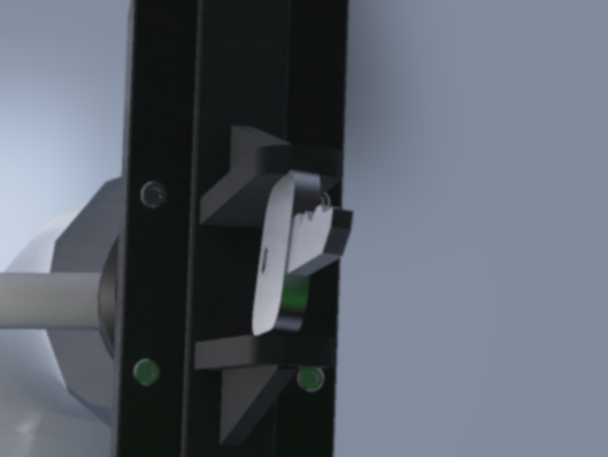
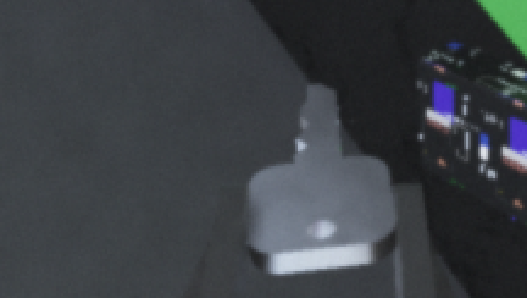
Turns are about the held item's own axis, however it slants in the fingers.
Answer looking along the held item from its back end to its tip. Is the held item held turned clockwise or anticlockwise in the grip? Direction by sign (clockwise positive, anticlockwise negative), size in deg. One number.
-6

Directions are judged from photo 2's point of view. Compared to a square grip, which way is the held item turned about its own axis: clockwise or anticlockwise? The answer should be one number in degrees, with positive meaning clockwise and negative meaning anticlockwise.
-6

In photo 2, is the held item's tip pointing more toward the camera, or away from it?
Away

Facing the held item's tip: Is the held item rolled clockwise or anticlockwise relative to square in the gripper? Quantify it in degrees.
Clockwise, 6°

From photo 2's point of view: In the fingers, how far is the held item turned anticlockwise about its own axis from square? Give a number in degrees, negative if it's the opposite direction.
6
